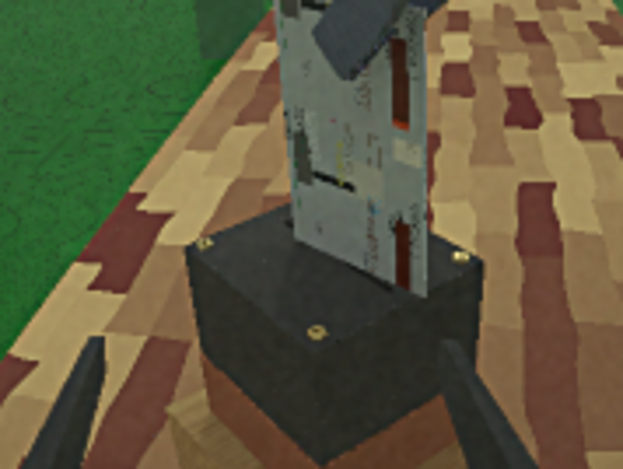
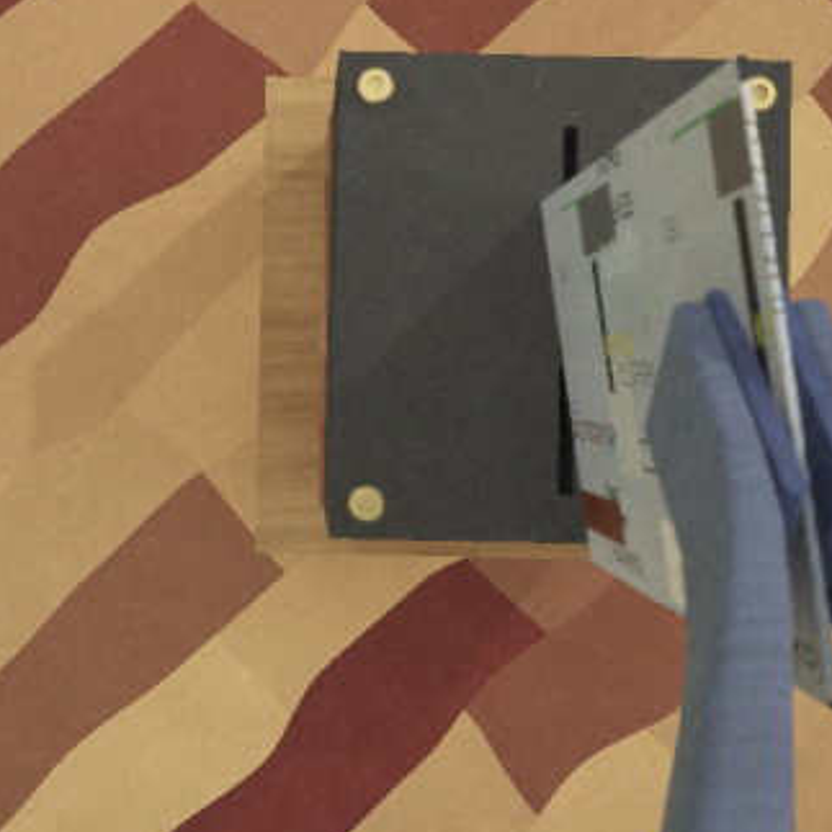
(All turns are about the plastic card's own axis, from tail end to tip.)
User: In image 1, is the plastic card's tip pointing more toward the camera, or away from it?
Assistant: Away
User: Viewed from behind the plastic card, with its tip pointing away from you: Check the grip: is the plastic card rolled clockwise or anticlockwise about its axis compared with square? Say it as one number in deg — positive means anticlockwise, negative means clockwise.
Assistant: 6
